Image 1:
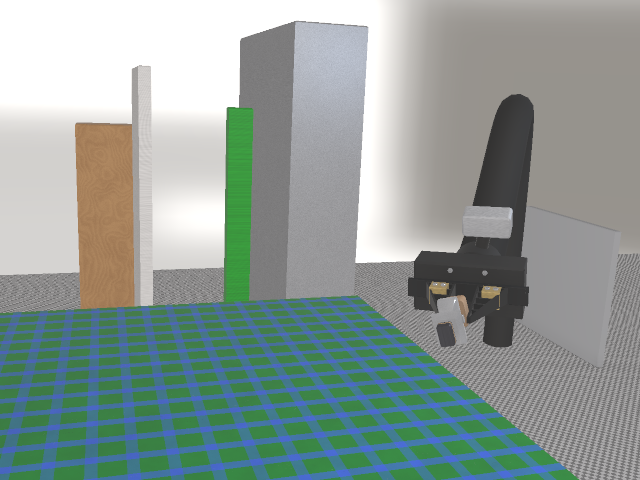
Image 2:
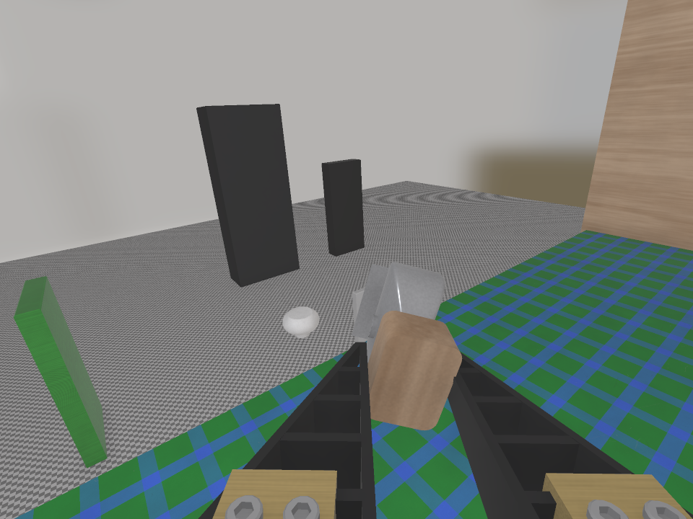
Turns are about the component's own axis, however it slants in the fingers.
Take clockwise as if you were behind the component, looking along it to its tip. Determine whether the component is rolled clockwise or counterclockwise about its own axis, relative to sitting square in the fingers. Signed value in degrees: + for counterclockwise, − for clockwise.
-14

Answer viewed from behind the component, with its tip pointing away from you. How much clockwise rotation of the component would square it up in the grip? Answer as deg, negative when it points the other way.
-14

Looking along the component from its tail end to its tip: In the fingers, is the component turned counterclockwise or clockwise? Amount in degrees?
14° clockwise

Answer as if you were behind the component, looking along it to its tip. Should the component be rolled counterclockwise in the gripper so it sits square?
yes
